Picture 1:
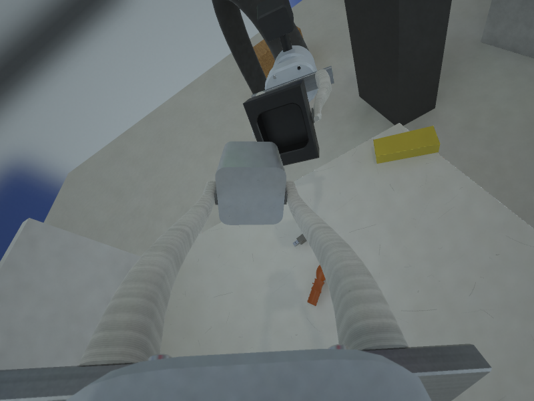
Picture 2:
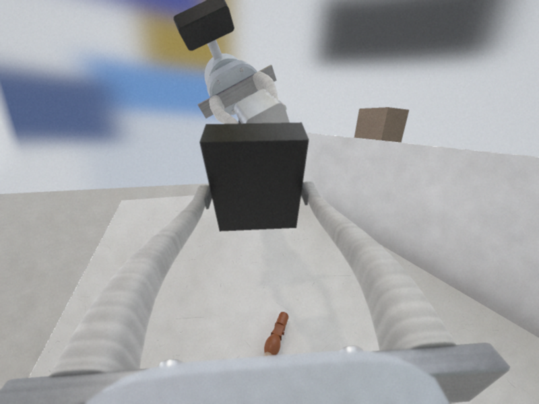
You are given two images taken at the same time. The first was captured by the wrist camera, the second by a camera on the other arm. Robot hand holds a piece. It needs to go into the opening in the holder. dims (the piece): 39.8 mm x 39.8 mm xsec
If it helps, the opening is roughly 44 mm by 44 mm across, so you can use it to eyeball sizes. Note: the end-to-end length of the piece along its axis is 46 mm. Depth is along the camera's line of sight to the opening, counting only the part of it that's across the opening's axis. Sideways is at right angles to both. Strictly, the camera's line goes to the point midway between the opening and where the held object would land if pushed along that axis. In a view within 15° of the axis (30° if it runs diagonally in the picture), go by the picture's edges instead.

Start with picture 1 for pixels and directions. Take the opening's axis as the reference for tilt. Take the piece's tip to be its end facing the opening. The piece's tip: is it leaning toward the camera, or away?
away

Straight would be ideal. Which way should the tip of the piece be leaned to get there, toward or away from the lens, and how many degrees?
Toward the lens, 10°

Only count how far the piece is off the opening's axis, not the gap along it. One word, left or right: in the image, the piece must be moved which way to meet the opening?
right

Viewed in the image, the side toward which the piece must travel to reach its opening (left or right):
Right

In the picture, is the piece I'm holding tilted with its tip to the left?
Yes

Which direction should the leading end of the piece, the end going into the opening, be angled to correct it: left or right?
right

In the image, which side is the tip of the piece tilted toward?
Left

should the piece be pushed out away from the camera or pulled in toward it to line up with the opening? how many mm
pulled in toward the camera, 11.7 mm

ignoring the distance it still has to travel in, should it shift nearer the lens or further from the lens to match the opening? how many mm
nearer the lens, 11.7 mm

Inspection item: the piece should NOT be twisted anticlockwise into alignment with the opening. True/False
False

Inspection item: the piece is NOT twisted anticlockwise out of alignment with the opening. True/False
True
